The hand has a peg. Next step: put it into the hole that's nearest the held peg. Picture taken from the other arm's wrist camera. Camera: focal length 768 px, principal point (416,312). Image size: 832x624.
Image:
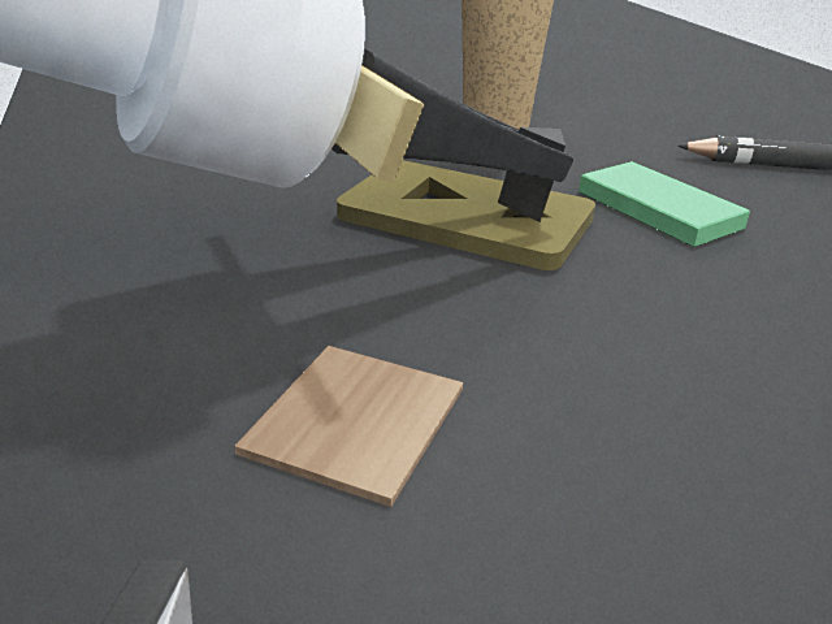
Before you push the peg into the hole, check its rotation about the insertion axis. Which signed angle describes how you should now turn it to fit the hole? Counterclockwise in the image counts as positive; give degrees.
+38°

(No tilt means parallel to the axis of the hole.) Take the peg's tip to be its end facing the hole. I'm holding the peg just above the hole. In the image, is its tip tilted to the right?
No

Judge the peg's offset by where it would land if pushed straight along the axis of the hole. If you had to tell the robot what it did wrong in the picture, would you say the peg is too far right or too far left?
I'd say it's too far right.
